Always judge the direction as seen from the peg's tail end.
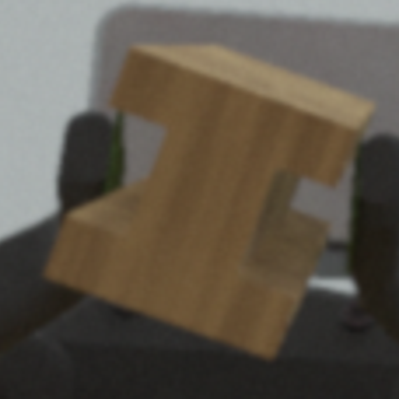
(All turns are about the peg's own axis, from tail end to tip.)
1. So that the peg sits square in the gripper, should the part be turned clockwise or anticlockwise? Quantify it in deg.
15.5° clockwise

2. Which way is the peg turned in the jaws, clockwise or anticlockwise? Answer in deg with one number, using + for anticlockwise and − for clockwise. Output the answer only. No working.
15.5
